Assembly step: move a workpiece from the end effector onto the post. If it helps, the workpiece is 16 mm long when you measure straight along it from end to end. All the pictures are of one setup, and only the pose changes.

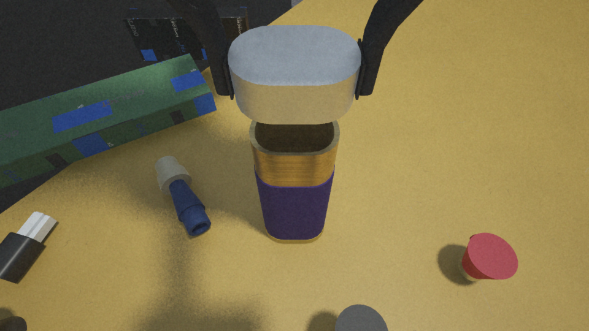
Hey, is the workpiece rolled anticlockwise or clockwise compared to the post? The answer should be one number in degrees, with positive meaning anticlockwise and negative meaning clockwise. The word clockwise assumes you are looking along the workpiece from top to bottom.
0
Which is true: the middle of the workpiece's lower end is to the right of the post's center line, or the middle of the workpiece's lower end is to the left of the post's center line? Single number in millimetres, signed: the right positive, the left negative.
0
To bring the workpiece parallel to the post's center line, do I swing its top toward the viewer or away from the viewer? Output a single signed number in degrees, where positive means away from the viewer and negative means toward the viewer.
0
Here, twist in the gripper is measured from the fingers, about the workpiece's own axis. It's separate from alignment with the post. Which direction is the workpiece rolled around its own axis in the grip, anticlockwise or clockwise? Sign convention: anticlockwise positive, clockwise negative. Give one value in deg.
0
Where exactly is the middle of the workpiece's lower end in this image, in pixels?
(294, 93)
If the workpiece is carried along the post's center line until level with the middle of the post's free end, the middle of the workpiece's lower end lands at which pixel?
(294, 130)
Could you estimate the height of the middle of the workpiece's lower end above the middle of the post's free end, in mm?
19

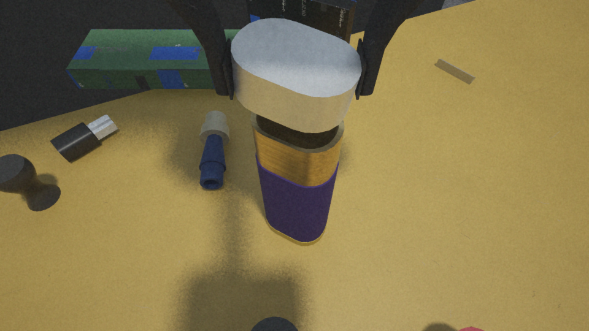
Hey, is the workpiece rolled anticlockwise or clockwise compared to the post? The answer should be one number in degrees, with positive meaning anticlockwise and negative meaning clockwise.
4
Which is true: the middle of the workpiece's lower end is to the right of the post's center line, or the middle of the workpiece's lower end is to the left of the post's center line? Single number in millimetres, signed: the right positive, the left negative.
-2
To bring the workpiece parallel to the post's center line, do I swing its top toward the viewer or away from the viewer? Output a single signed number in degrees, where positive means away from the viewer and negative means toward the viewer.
2
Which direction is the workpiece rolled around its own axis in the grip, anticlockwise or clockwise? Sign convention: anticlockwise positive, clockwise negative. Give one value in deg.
-25
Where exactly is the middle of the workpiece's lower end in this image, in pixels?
(292, 93)
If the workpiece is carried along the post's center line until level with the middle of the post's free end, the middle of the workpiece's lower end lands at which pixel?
(292, 117)
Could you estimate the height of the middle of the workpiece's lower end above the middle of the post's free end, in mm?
12

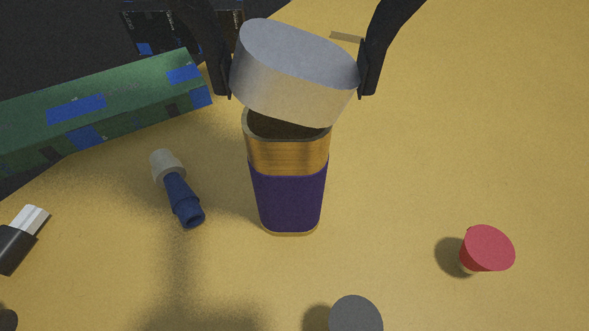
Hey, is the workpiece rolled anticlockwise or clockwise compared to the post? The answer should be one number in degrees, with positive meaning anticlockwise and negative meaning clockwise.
0
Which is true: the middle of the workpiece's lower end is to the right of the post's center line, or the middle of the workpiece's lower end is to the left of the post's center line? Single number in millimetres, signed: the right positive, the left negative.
0
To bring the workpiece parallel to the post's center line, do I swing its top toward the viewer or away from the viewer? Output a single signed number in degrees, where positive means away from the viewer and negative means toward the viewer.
-6
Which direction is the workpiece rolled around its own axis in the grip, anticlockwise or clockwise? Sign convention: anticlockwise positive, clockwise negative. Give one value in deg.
1
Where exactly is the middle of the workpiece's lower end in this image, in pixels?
(285, 93)
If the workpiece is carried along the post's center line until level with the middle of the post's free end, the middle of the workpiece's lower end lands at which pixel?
(286, 122)
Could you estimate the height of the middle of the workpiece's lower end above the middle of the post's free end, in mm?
15

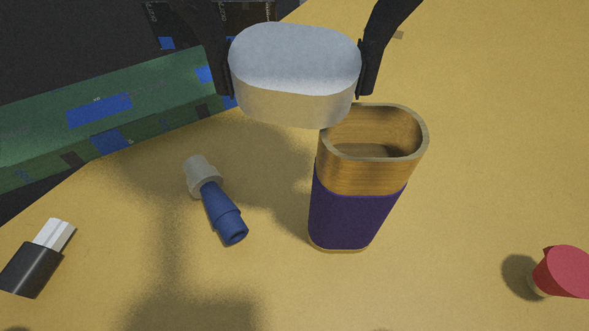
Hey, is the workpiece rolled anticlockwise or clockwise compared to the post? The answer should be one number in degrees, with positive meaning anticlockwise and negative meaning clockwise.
-9
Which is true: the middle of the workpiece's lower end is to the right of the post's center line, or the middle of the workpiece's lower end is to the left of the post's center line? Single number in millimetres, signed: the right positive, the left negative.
-28
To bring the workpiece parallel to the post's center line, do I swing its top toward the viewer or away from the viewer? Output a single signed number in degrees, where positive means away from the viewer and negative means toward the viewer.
4
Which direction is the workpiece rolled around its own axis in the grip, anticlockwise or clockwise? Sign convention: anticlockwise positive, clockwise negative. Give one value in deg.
-9
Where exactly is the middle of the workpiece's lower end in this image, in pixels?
(293, 92)
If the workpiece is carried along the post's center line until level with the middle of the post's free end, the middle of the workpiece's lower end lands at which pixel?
(293, 99)
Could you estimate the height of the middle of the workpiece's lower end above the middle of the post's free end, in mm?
3
